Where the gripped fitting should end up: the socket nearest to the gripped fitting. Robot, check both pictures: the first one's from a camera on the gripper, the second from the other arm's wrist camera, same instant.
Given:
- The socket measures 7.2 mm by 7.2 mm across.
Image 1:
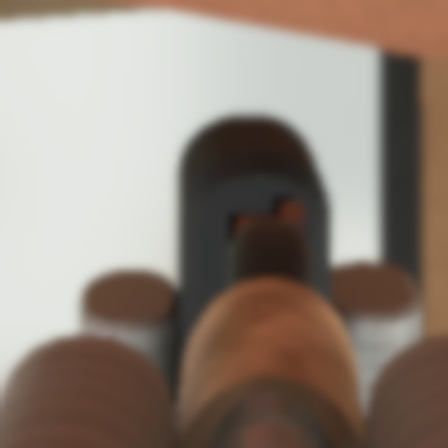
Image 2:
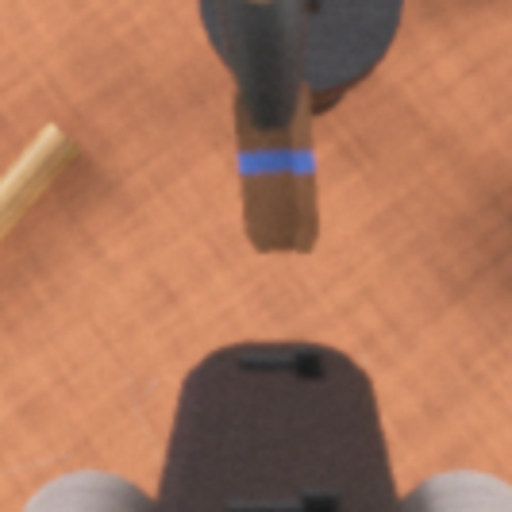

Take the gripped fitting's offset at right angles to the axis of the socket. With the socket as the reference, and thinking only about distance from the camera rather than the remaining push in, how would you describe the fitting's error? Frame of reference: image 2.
Further from the camera than the target

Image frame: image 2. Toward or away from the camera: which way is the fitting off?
Away from the camera

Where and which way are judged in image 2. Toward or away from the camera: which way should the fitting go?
Toward the camera

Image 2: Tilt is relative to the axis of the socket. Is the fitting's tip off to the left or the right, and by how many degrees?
The right, 5°
